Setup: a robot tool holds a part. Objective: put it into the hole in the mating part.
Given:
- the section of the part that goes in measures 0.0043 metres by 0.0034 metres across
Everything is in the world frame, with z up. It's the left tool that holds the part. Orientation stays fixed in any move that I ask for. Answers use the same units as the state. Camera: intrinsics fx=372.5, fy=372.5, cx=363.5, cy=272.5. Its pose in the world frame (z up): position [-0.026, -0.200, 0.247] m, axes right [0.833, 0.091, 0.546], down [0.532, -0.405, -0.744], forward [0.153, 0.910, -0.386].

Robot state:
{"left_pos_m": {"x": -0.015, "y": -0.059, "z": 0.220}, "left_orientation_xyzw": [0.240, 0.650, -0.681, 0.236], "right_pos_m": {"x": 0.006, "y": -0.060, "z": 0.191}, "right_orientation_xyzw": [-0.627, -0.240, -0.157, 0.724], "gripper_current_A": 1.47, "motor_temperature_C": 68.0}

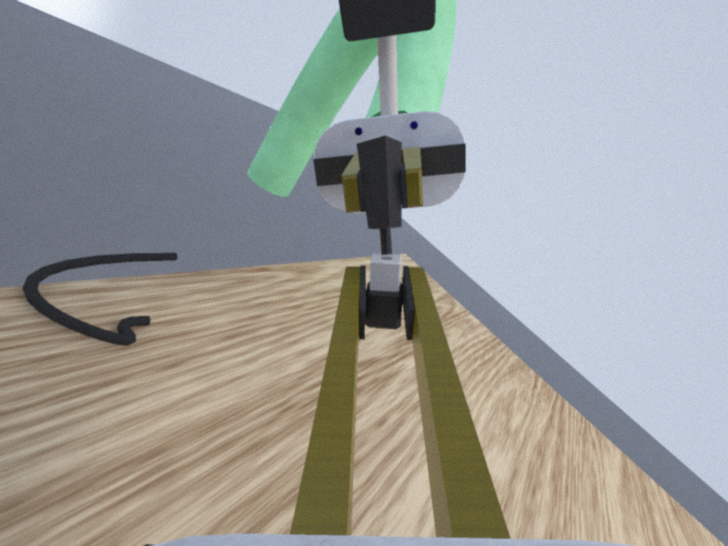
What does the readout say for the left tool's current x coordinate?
-0.015
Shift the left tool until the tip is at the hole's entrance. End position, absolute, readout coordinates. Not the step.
{"x": -0.015, "y": -0.061, "z": 0.219}
